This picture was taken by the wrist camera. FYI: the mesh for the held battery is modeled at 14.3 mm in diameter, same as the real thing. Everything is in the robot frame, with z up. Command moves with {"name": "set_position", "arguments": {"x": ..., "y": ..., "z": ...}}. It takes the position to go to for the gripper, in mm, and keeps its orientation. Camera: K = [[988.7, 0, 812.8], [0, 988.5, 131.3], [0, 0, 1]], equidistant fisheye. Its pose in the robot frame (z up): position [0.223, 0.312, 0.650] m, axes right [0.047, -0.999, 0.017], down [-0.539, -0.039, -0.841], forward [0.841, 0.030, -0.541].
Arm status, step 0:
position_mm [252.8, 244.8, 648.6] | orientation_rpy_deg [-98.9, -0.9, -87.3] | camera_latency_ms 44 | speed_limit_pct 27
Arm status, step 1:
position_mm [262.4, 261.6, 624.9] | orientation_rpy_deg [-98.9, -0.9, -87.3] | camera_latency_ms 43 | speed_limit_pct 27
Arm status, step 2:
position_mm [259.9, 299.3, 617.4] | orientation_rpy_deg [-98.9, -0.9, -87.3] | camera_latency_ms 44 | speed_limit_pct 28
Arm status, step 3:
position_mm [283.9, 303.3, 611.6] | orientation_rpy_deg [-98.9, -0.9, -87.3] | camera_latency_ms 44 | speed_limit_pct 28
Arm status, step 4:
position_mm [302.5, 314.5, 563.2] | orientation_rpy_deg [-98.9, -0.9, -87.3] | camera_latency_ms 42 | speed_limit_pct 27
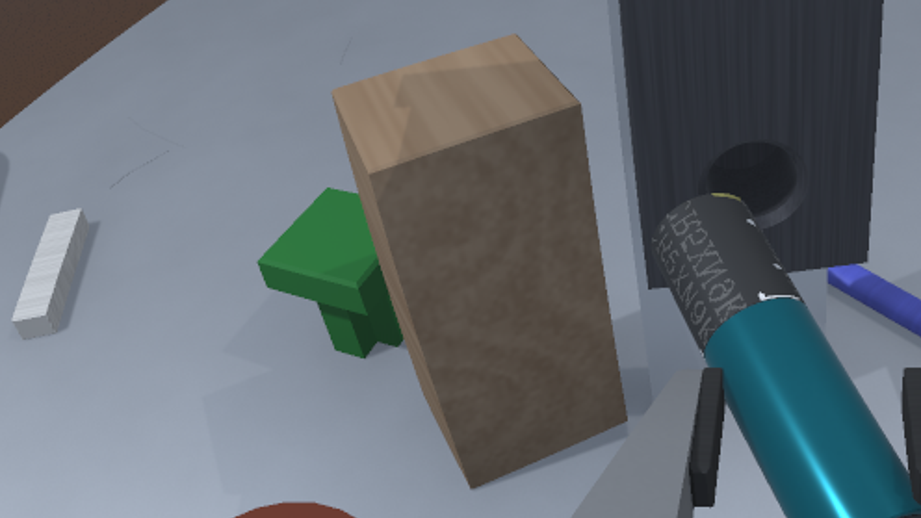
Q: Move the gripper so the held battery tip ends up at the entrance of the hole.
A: {"name": "set_position", "arguments": {"x": 328.3, "y": 309.9, "z": 552.1}}
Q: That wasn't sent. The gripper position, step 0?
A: [252.8, 244.8, 648.6]
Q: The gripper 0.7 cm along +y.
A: {"name": "set_position", "arguments": {"x": 302.5, "y": 321.5, "z": 563.2}}
